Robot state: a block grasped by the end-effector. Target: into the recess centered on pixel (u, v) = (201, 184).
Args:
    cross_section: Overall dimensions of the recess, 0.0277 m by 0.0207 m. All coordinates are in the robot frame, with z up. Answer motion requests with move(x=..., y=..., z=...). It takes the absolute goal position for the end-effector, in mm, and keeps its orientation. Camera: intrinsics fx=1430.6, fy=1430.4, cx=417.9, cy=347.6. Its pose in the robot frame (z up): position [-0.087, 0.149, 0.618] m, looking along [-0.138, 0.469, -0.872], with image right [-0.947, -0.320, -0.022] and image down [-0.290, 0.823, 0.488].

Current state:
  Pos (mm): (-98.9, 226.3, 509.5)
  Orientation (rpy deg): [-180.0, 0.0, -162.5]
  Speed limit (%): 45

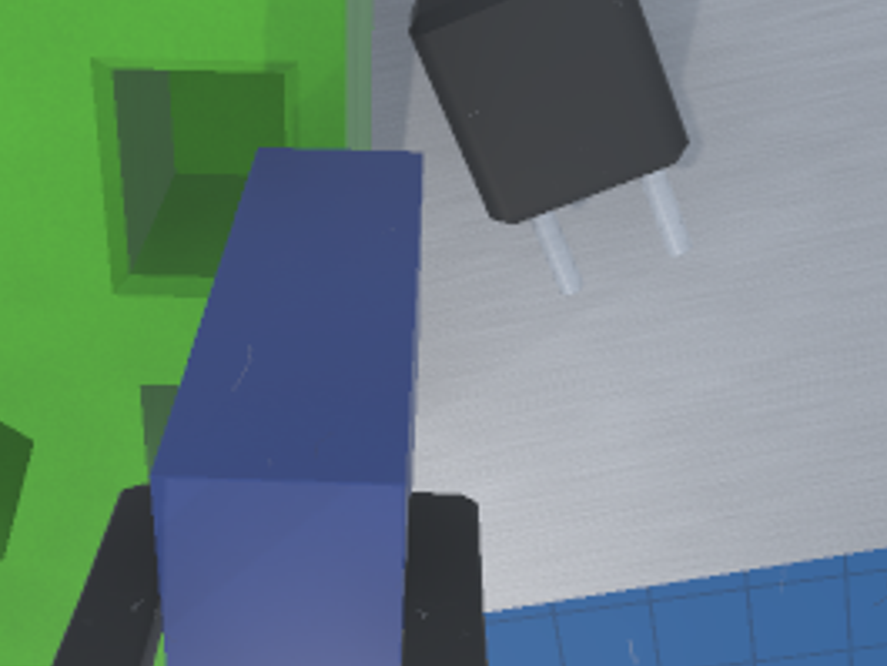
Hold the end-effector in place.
move(x=-98.9, y=226.3, z=509.5)
